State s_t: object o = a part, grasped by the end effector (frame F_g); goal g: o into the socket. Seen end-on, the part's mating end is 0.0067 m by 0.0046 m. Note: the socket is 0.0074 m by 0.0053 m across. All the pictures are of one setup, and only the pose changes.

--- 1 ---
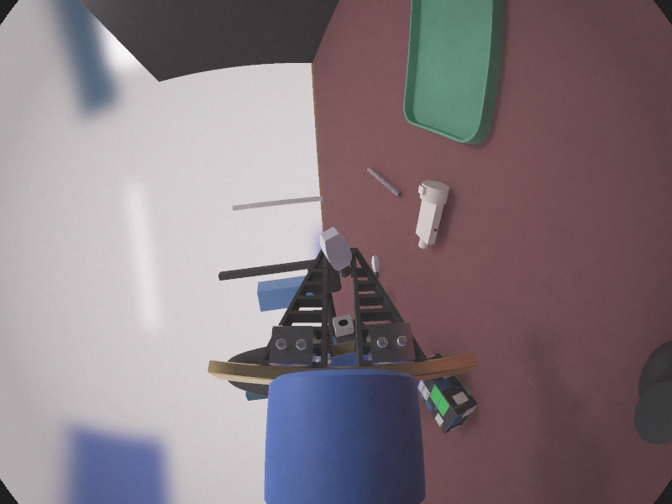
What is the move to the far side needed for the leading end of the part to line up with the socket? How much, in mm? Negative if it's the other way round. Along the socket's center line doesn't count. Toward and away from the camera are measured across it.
-1

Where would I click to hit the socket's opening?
(343, 322)

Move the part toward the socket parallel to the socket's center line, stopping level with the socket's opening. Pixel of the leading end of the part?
(345, 321)

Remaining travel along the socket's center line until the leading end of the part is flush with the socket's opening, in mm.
65 mm

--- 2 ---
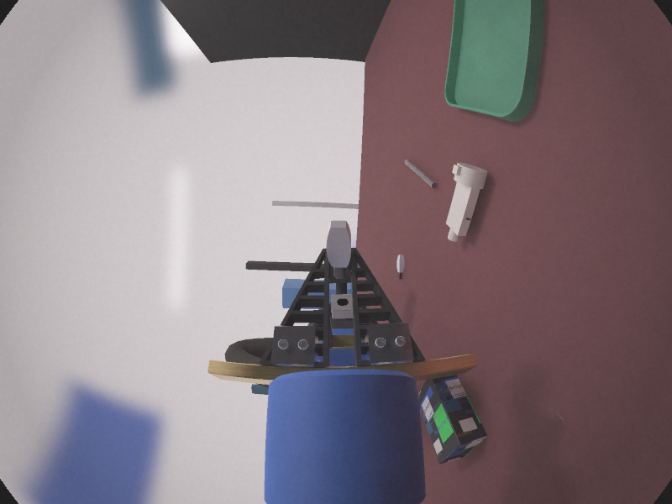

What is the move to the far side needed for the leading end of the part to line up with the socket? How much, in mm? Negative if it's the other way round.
1

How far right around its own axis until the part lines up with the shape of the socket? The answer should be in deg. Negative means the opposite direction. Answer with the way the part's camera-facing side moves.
4

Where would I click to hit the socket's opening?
(342, 302)

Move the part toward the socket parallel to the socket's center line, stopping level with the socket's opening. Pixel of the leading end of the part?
(340, 303)

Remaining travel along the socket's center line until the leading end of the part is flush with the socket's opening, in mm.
29 mm

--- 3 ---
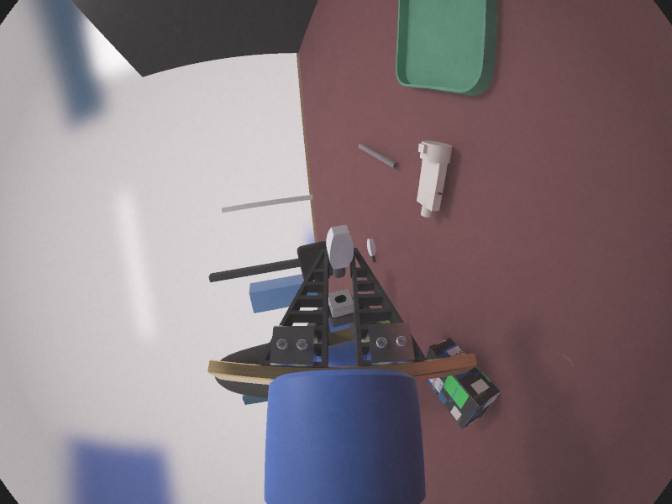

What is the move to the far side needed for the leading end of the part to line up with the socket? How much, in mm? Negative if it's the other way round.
-2

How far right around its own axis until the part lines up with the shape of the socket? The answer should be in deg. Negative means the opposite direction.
3

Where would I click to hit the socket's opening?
(340, 298)

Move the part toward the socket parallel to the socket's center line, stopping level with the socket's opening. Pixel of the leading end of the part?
(339, 296)

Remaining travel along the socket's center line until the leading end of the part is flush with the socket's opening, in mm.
24 mm

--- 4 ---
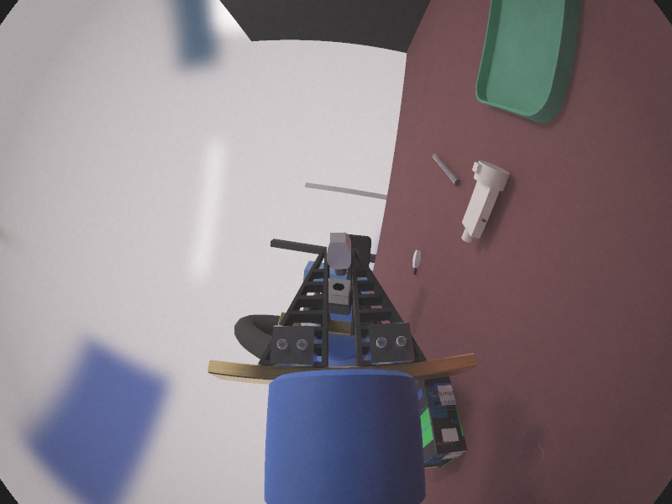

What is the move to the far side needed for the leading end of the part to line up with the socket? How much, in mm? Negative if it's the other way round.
3

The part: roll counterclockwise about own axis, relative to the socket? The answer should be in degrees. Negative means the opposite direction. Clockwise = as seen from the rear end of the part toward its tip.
8

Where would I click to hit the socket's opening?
(338, 286)

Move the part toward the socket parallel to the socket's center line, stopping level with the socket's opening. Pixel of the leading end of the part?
(341, 291)

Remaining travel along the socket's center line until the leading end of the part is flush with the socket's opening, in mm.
20 mm
